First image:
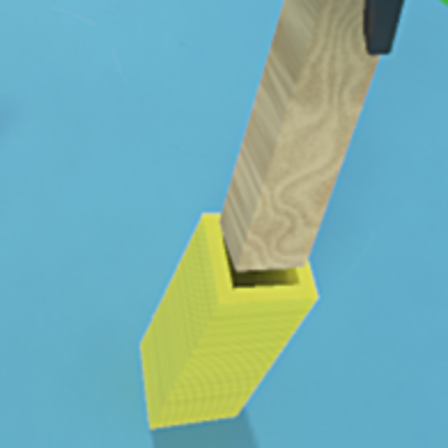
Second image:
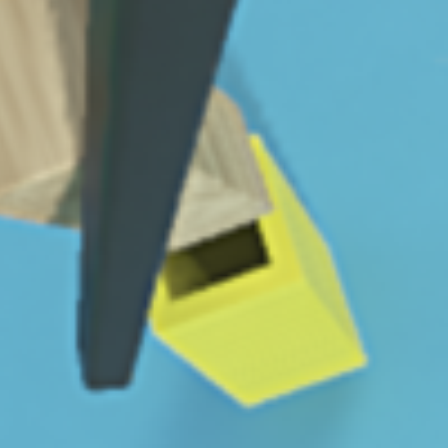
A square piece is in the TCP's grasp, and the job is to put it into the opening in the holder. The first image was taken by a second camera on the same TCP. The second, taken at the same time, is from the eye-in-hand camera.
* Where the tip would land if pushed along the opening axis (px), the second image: [223, 200]
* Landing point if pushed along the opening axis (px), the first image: [246, 271]
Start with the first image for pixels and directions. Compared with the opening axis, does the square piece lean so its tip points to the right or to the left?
Right
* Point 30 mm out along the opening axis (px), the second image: [138, 159]
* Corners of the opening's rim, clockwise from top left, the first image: [220, 226], [285, 225], [300, 284], [232, 288]
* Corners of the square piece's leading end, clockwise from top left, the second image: [138, 147], [239, 108], [276, 211], [174, 249]
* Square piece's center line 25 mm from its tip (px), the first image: [295, 139]
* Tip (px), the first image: [260, 245]
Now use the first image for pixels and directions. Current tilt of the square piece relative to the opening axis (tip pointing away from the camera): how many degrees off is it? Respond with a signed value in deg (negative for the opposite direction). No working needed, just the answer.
-12
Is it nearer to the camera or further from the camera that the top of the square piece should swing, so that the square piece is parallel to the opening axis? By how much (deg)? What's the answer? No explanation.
12° nearer
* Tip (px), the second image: [206, 179]
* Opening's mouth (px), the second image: [205, 234]
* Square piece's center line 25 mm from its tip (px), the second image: [171, 161]
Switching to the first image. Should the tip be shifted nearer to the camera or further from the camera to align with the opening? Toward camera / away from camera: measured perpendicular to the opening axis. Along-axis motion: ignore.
Further
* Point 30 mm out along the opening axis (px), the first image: [313, 163]
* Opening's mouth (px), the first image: [260, 255]
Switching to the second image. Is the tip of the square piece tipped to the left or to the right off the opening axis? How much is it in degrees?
5° left
